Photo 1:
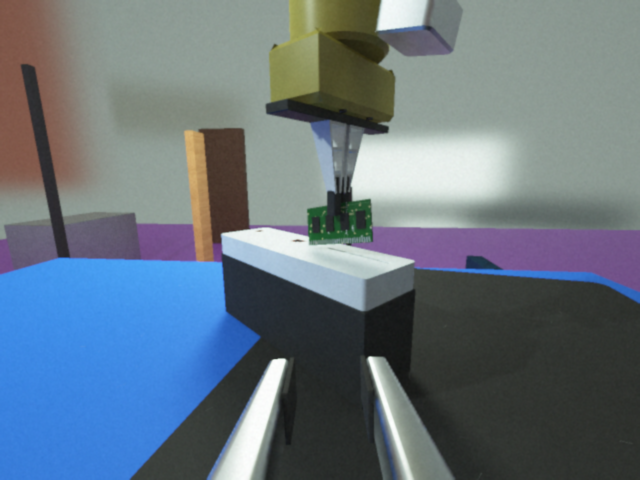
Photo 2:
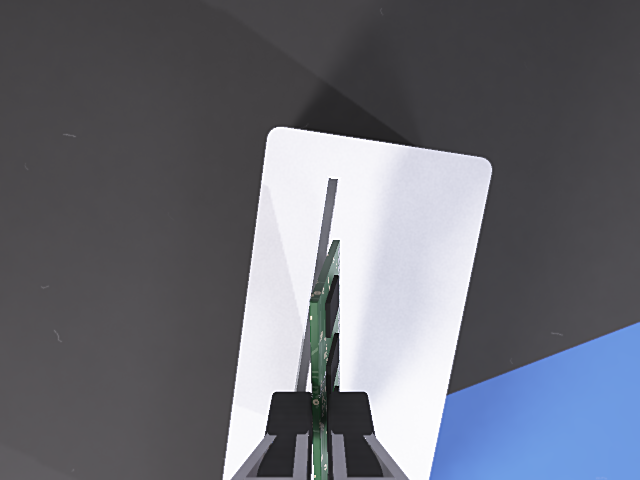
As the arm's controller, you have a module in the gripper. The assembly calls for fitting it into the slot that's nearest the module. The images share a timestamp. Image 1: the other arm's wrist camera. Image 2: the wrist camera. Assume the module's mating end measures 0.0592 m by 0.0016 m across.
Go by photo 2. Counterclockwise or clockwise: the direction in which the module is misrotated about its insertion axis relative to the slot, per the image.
counterclockwise

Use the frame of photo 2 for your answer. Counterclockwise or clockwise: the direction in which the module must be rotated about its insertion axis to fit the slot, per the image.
clockwise

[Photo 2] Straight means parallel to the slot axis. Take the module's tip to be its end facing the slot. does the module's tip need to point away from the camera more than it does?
yes

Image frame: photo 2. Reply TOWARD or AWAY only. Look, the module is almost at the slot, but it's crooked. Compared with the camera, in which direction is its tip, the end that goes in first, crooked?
TOWARD

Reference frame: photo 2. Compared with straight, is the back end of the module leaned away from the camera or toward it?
Away from the camera

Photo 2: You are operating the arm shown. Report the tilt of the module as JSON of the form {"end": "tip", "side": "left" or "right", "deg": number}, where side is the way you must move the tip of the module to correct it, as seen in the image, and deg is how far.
{"end": "tip", "side": "left", "deg": 10}

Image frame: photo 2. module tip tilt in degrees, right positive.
10

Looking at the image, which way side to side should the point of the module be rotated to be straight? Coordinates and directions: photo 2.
Left

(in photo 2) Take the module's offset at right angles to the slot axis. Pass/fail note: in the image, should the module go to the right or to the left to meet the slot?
To the left

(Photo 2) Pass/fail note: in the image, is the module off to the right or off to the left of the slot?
Off to the right

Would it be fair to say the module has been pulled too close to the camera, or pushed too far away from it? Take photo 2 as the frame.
pushed

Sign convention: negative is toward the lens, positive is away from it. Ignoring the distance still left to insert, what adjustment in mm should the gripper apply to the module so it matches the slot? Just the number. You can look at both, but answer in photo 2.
-12.5

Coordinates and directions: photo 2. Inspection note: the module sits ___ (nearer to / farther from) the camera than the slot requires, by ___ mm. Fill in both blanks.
Farther from, 12.5 mm
